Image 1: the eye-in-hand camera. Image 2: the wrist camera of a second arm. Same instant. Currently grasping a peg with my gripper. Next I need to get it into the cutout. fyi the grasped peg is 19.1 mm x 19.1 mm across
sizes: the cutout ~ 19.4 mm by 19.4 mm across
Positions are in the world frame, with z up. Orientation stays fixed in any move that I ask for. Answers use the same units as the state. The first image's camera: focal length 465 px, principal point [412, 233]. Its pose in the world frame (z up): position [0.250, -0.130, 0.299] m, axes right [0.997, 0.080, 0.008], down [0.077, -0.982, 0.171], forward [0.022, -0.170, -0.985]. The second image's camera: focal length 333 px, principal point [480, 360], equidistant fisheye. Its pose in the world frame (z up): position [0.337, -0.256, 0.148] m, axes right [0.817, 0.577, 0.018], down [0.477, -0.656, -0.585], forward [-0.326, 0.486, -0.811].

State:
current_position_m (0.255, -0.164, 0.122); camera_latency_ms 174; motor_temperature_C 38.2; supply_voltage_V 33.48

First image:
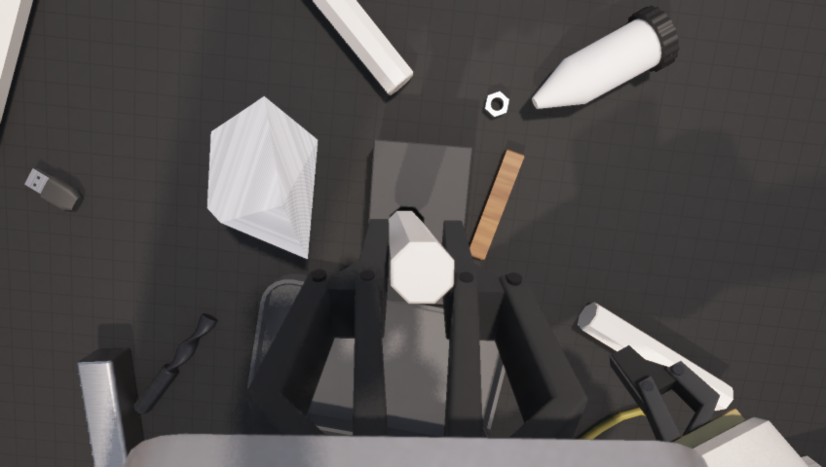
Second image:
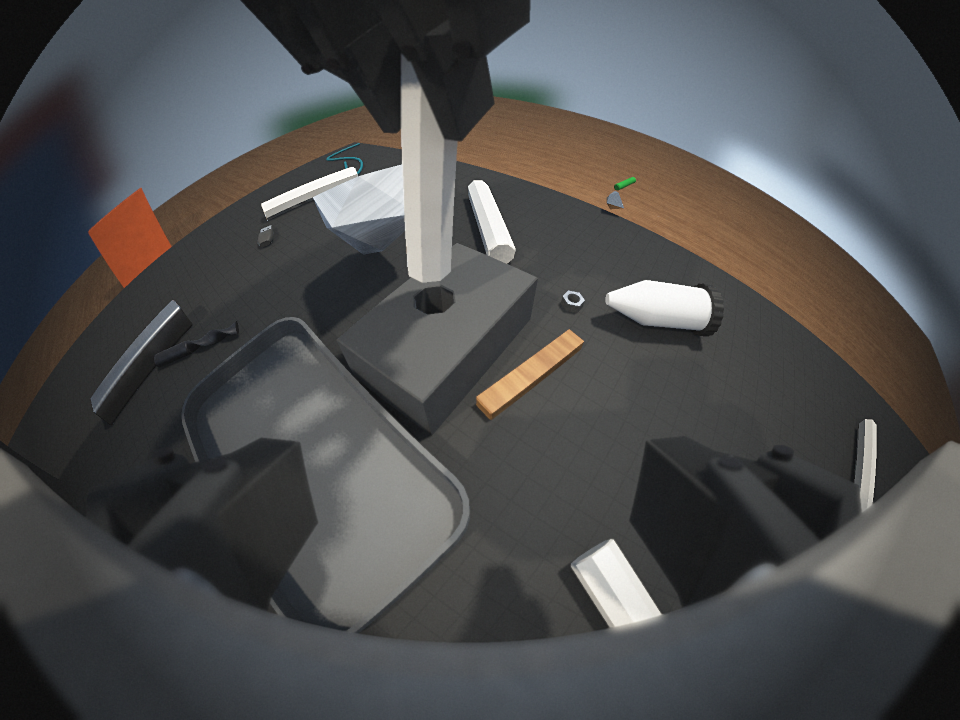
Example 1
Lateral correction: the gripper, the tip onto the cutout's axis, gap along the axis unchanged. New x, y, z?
(0.256, -0.164, 0.122)
